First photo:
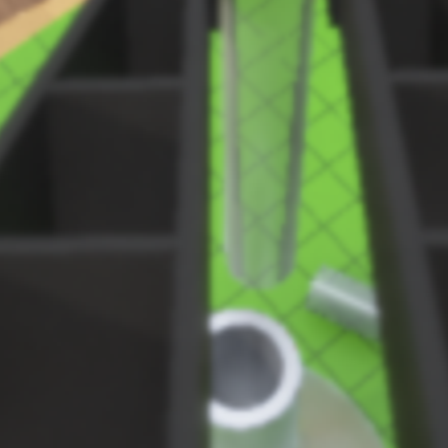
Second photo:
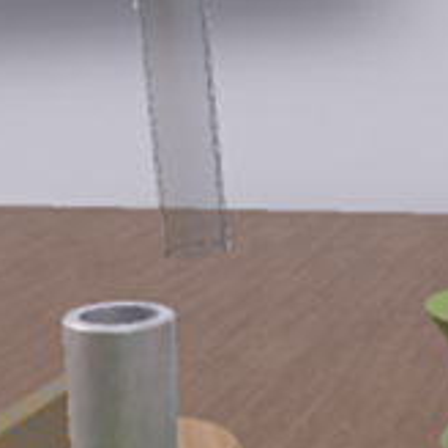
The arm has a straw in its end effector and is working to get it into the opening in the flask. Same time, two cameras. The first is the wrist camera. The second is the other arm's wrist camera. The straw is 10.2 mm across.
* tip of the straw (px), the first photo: (260, 254)
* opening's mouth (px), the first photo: (240, 366)
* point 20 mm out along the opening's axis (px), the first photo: (240, 310)
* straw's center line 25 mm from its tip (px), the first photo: (262, 192)
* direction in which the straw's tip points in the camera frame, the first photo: [0.03, 0.56, 0.83]
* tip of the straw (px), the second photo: (196, 250)
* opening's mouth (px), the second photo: (118, 314)
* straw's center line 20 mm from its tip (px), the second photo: (182, 120)
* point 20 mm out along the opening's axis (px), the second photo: (113, 184)
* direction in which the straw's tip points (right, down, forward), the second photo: [0.14, 0.91, 0.38]
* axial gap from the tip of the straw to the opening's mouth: 8.6 mm
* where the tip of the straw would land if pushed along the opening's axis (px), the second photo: (197, 304)
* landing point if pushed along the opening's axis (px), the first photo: (260, 279)

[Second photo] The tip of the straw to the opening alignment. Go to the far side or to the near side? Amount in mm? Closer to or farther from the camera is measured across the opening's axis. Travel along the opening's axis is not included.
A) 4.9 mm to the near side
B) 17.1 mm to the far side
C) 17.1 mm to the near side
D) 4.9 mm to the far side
A

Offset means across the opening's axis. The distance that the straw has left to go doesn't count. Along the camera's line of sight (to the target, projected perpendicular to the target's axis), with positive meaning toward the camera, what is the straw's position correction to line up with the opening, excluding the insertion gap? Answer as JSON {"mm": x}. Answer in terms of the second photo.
{"mm": 4.9}

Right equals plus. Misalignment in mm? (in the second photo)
12.5 mm

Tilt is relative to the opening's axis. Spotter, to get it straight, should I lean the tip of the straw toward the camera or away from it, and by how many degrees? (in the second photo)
Toward the camera, 3°

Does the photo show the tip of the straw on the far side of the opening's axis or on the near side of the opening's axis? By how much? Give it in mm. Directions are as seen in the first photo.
13.1 mm to the far side

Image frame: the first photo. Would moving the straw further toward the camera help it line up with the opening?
Yes

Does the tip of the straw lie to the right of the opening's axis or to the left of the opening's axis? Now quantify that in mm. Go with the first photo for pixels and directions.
2.8 mm right

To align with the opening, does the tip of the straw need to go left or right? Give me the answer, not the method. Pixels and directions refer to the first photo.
left
